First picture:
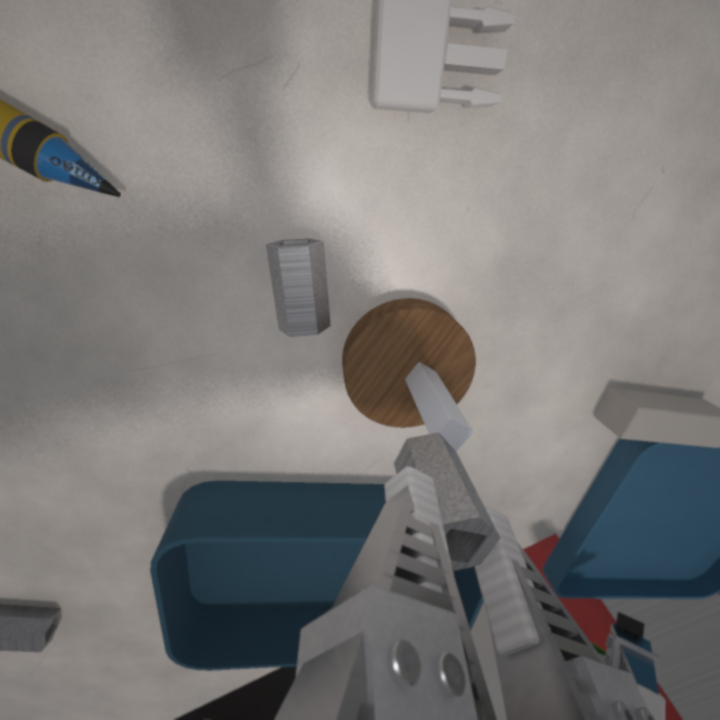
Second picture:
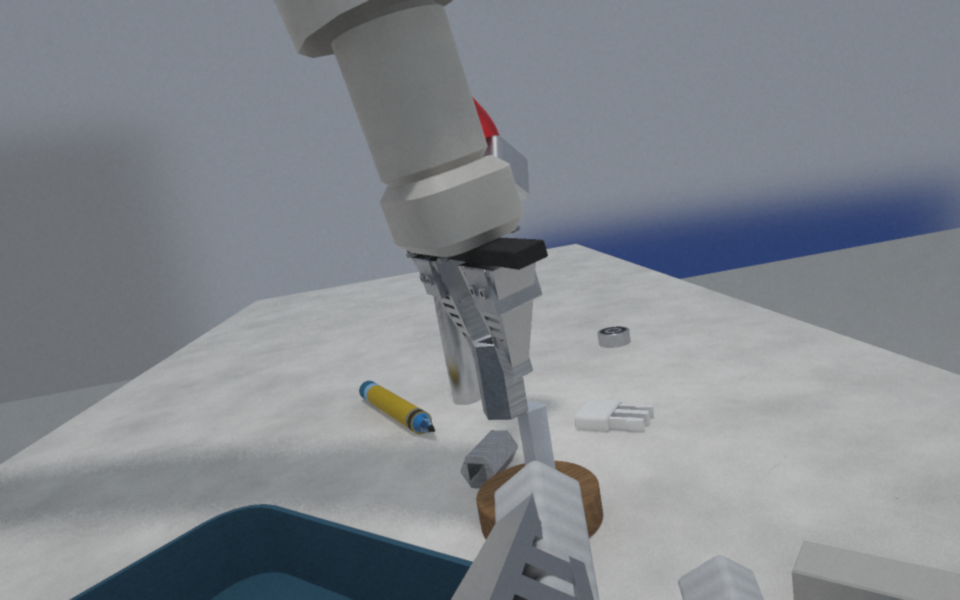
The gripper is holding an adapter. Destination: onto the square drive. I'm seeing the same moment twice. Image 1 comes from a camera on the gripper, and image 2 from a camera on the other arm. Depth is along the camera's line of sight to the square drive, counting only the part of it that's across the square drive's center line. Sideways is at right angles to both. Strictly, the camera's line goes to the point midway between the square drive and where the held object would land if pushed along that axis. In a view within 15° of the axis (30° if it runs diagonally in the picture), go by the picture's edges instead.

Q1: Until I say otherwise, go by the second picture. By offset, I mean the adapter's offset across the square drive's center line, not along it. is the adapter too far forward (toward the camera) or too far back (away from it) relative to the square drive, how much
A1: too far forward, 2.3 mm

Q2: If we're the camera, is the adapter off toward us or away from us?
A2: toward us

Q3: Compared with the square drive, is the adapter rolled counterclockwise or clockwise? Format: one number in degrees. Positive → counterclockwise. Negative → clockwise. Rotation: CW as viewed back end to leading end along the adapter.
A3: 13
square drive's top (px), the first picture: (452, 436)
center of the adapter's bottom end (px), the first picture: (424, 456)
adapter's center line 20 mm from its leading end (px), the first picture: (444, 508)
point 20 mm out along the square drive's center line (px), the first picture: (478, 485)
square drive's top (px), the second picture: (530, 406)
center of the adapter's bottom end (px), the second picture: (505, 411)
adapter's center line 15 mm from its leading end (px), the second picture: (500, 377)
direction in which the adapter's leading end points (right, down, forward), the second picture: [0.16, 0.97, 0.18]
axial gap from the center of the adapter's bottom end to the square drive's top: 0.1 mm
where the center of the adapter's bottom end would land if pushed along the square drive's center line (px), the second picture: (505, 412)
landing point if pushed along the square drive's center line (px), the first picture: (424, 456)
